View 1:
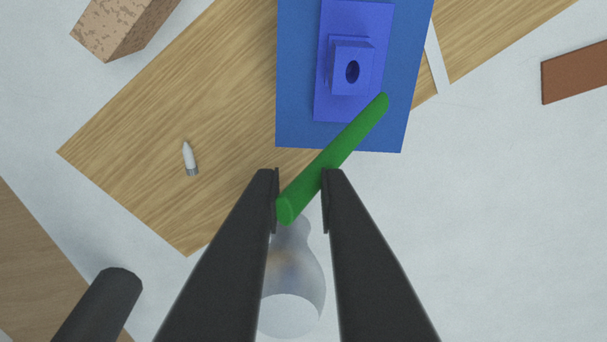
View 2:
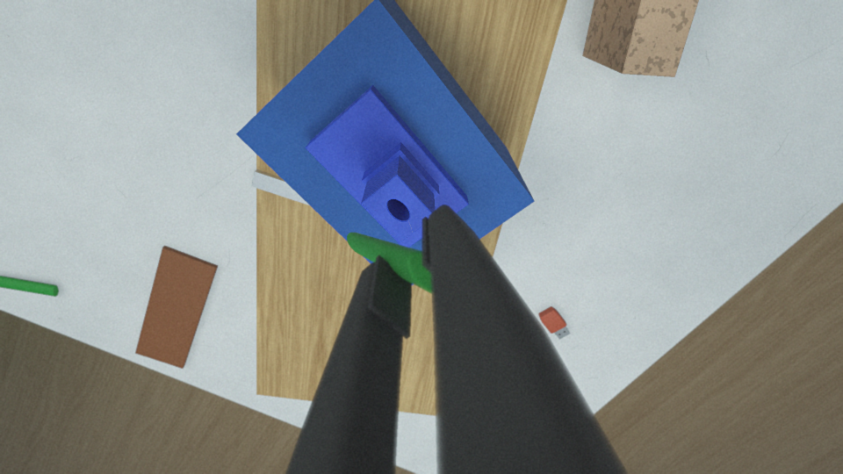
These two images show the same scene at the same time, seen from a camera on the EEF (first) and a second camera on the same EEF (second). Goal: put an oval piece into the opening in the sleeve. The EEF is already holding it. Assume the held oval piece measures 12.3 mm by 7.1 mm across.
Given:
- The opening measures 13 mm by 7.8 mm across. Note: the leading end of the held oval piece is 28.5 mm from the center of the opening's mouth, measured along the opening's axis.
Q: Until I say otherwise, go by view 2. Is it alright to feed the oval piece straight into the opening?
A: No. Tilt the oval piece's rear end 12° left and 28° away from the camera, pivoting on its leading end. Twist it 3° clockwise, as seen from its rear end. Shift the oval piece 14 mm right and 4 mm towards the camera. Then slide it straight in.
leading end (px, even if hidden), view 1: [382, 103]
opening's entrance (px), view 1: [352, 72]
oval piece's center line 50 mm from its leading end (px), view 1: [341, 148]
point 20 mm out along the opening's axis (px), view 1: [357, 80]
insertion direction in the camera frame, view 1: [0.00, -0.48, 0.88]
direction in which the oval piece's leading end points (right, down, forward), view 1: [0.50, -0.50, 0.71]
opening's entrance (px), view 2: [398, 210]
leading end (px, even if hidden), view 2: [359, 243]
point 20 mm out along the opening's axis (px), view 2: [396, 230]
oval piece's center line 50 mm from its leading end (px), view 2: [386, 255]
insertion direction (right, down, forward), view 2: [0.00, -0.48, 0.88]
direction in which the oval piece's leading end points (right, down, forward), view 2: [-0.29, -0.05, 0.95]
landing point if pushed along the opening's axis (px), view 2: [366, 213]
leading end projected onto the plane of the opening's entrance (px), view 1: [372, 88]
